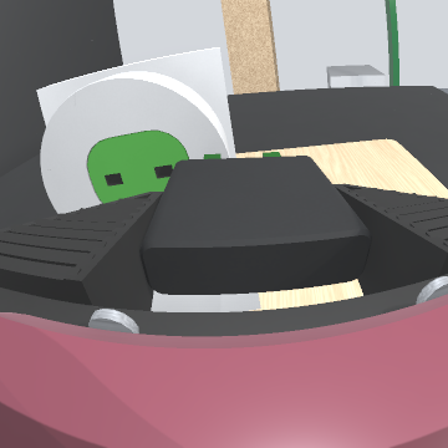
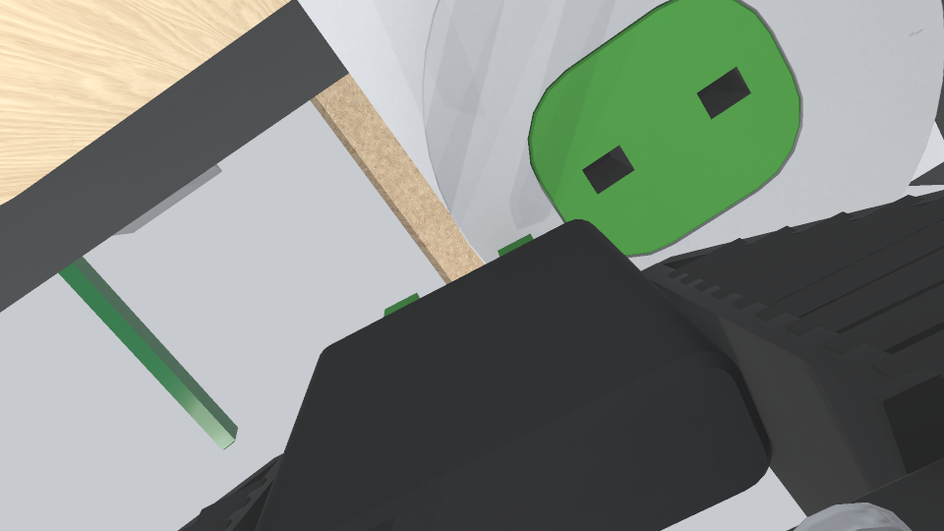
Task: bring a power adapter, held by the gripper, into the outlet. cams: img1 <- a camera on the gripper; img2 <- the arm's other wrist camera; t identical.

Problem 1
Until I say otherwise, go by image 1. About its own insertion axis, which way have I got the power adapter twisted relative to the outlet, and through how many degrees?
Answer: Clockwise, through 7.0 degrees.
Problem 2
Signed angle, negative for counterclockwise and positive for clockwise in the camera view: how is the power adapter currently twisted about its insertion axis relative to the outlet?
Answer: 7.0°
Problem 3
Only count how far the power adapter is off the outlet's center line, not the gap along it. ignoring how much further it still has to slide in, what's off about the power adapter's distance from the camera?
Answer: it's too close
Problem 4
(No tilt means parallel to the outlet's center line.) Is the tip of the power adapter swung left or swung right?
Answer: It's swung right.
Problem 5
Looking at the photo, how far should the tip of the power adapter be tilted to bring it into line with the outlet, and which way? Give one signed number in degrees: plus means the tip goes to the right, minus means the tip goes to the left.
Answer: -3.3°
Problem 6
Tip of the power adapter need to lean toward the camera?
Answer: Yes
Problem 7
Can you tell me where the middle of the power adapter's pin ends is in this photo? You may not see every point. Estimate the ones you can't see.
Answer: [241, 157]
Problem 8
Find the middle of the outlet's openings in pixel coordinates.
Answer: [138, 175]
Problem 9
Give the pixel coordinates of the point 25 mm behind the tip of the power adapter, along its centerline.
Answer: [246, 185]
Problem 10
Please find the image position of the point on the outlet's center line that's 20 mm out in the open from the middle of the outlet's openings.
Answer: [125, 201]
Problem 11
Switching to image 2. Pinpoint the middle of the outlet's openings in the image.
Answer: [665, 132]
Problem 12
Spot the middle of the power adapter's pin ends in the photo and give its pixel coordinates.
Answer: [462, 280]
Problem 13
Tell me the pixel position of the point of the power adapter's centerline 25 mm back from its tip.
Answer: [471, 340]
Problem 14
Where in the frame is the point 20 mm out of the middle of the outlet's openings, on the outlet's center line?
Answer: [708, 144]
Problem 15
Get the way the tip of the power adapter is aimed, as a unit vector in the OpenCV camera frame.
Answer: [-0.08, -0.31, 0.95]
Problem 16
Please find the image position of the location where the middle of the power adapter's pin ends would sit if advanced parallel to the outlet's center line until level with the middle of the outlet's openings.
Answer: [462, 276]
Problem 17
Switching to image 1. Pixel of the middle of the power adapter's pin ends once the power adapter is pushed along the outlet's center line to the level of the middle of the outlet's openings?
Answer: [241, 155]
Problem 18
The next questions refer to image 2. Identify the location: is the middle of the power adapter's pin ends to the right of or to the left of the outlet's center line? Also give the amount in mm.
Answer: left, 34 mm
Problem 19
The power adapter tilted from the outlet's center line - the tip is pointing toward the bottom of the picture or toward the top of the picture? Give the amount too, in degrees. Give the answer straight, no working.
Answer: up, 1.2°
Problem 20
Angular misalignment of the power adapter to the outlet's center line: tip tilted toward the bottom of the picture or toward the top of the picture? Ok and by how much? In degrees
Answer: up, 1.2°
